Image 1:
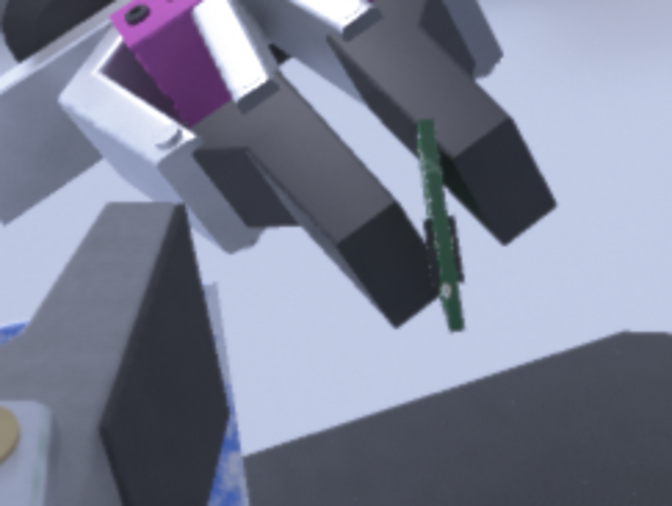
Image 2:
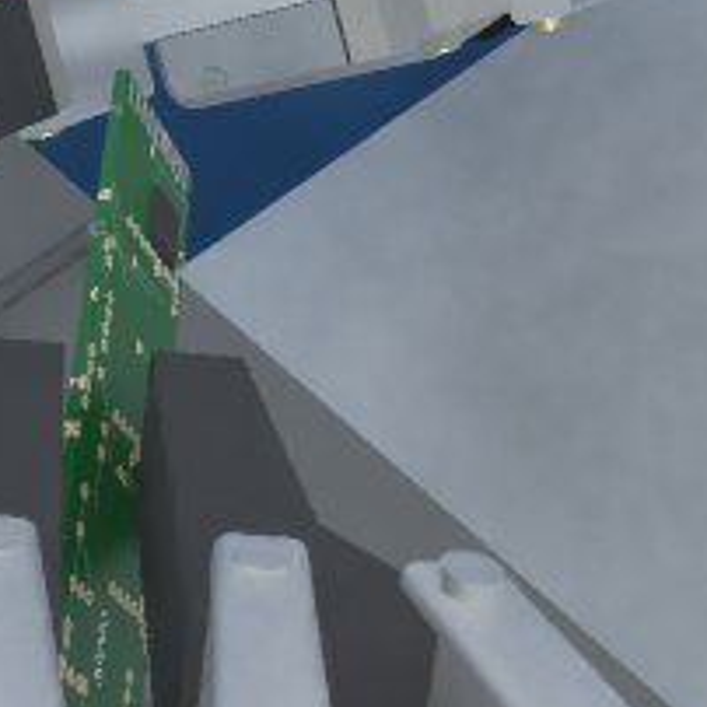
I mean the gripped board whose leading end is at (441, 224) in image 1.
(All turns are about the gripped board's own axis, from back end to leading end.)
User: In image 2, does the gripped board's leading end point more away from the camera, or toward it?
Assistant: away
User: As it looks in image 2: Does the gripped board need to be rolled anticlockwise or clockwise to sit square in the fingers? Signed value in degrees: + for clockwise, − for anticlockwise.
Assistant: 27.8
